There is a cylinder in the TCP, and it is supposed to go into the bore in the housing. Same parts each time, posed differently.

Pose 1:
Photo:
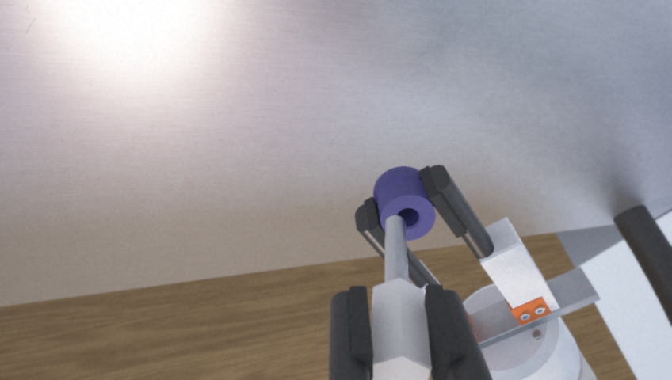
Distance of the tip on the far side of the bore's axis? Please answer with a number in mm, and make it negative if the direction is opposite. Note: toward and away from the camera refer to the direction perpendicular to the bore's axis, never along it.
-6
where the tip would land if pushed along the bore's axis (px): x=392, y=209
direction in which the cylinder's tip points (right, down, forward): [0.09, -0.52, 0.85]

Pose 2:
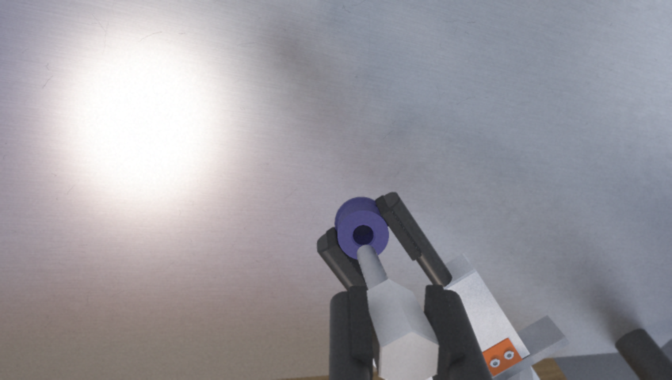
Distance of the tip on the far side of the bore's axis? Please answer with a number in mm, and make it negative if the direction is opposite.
1
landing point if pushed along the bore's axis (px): x=363, y=238
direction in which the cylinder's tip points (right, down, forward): [-0.10, -0.26, 0.96]

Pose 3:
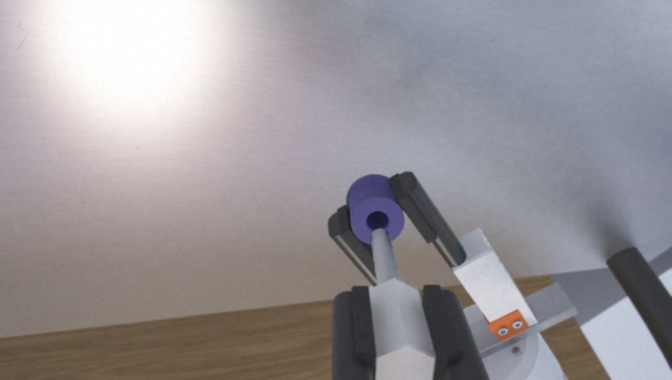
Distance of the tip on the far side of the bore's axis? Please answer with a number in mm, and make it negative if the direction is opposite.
0
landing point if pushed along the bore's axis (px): x=377, y=221
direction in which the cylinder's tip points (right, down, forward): [0.00, -0.40, 0.91]

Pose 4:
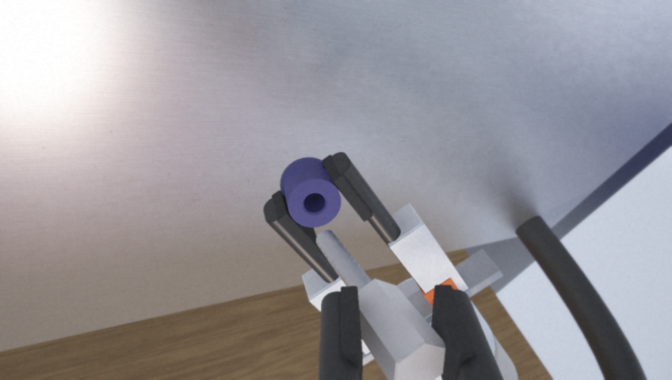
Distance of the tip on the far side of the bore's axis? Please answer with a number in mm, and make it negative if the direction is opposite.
5
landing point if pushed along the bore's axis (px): x=317, y=214
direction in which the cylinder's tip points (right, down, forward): [-0.38, -0.40, 0.84]

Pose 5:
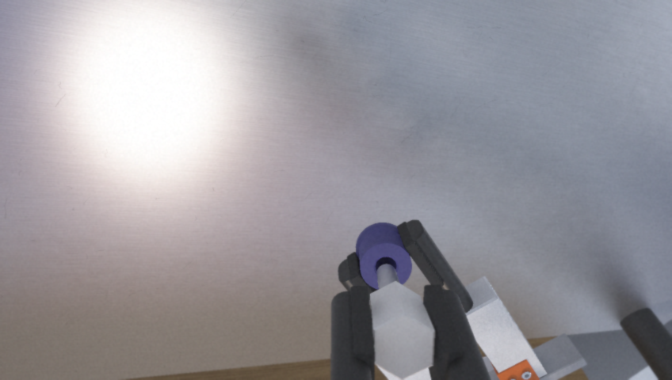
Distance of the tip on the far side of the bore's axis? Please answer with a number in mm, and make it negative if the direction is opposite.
-5
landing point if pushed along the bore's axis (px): x=383, y=256
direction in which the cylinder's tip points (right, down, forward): [0.04, -0.10, 0.99]

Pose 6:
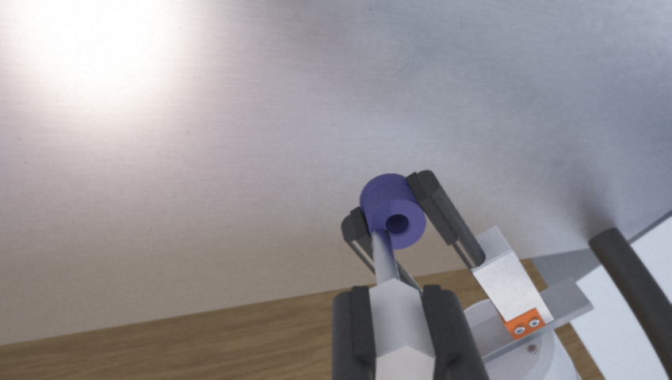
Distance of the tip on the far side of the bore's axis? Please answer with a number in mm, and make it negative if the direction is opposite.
2
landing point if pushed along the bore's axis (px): x=380, y=236
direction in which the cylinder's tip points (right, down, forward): [0.00, -0.40, 0.91]

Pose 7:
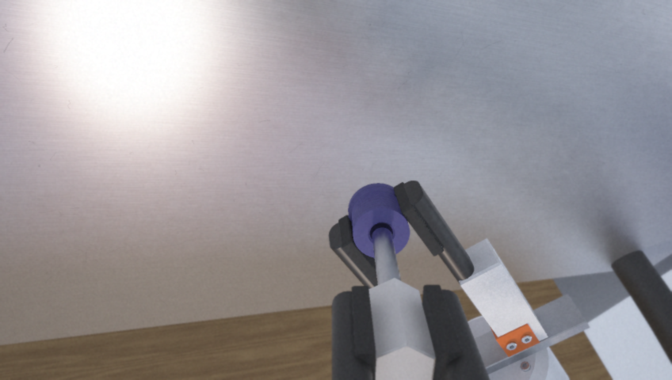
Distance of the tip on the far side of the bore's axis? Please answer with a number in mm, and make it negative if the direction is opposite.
0
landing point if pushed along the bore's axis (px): x=381, y=233
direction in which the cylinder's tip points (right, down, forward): [0.00, -0.41, 0.91]

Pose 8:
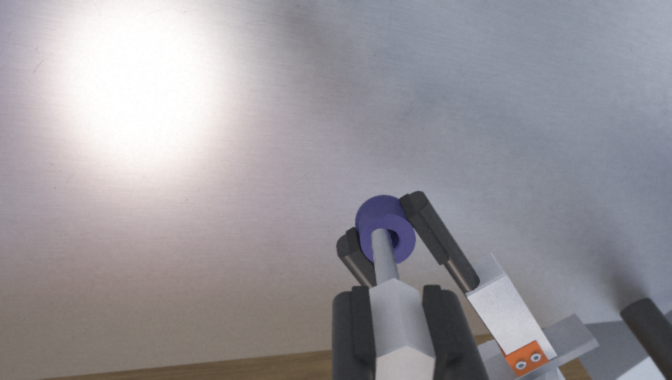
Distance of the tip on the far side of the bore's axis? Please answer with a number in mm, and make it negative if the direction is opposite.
-5
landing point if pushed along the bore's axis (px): x=379, y=231
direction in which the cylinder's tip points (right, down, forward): [0.00, -0.40, 0.91]
